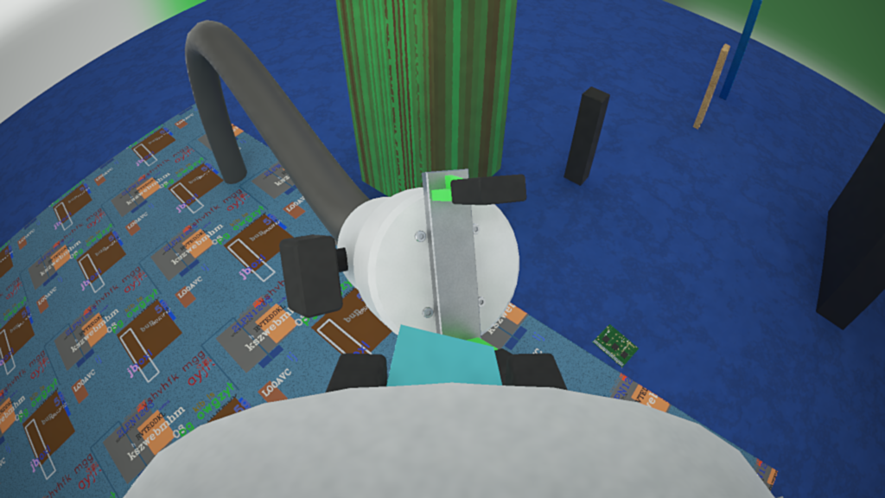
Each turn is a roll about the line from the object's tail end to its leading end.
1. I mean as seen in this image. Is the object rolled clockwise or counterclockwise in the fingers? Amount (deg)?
clockwise, 15°

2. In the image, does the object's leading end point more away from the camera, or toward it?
away

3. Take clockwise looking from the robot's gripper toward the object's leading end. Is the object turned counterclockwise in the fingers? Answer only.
no

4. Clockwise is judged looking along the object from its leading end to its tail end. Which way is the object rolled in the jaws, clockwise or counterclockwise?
counterclockwise

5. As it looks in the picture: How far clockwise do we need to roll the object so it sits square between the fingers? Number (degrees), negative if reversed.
-15
